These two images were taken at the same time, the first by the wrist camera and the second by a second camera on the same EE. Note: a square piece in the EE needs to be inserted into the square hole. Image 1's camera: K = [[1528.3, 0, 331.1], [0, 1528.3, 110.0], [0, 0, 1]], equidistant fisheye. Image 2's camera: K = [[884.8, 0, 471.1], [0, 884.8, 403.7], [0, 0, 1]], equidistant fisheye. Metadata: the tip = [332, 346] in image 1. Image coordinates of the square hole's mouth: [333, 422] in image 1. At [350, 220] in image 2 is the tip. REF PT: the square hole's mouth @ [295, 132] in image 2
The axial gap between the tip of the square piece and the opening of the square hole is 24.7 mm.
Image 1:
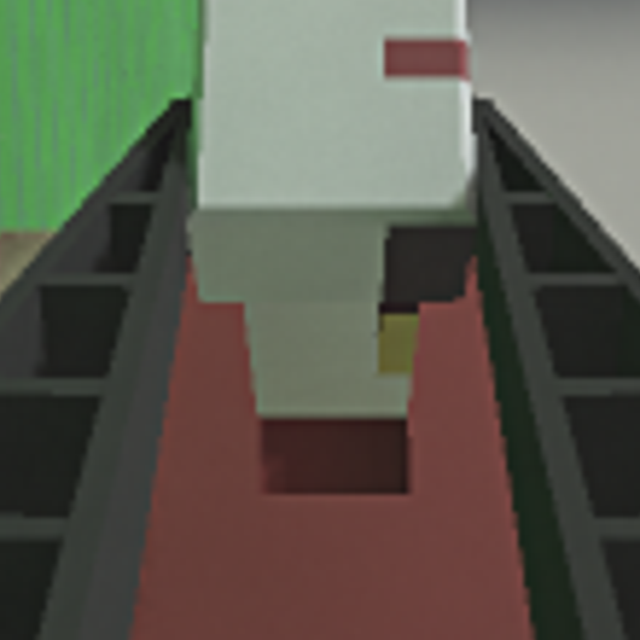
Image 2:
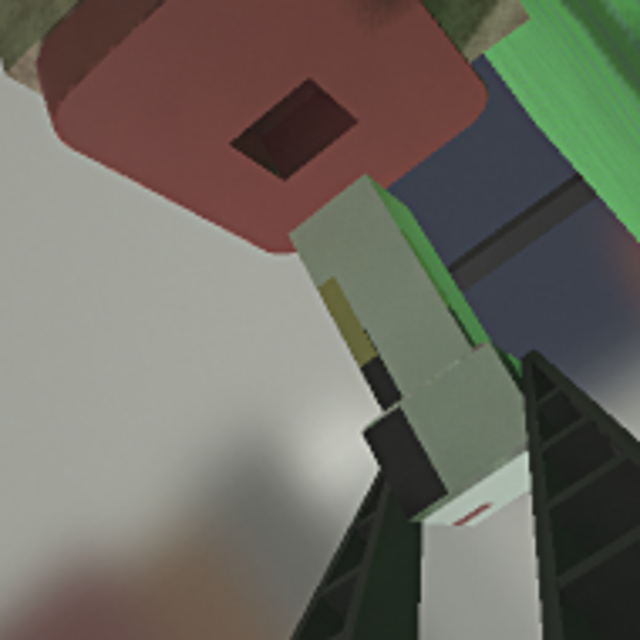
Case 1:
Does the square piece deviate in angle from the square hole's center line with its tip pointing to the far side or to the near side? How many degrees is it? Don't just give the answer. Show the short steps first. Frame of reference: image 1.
If it were straight, the square piece would be seen about 23° from end-on
It's seen about 23° from end-on
Its rear end leans 23 - 23 = 0°
=> 0°
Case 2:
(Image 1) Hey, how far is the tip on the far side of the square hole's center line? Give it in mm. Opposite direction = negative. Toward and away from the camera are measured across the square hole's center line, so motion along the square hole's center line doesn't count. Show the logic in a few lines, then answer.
Image 1: tip at [332, 346], square hole at [333, 422]
Image 2: tip at [350, 220], square hole at [295, 132]
Let g be the gap along the axis, d the offset away from image 1's camera, and s the offset to the right in image 1
s ≈ -0.3 mm
In image 1 it looks 9.5 mm out along the axis: 0.34 g + 0.94 d = 9.5
In image 2 it looks 19.7 mm out along the axis: 0.77 g + 0.62 d + 0.16 s = 19.7
Solving: g = 24.7 mm, d = 1.2 mm
=> +1.2
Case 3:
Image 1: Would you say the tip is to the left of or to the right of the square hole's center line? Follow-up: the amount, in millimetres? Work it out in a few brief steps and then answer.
Tip at [332, 346], square hole at [333, 422]
Gap along the axis ≈ 24.7 mm
Pushed straight in, it lands at [331, 415]
Its miss has a component of 1.9 px left
Scale that way ≈ 7.21 px/mm
Offset = 1.9 / 7.21 = 0.3 mm
=> 0.3 mm left
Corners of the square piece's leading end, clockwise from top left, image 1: [260, 280], [403, 280], [406, 414], [257, 414]
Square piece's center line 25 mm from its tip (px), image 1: [331, 258]
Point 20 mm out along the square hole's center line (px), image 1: [334, 369]
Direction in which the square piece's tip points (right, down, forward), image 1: [0.00, 0.52, 0.85]
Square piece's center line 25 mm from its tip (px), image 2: [409, 324]
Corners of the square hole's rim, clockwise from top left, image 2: [228, 144], [309, 77], [359, 121], [284, 181]
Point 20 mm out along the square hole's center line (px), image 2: [335, 201]
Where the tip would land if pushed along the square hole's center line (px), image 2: [299, 133]
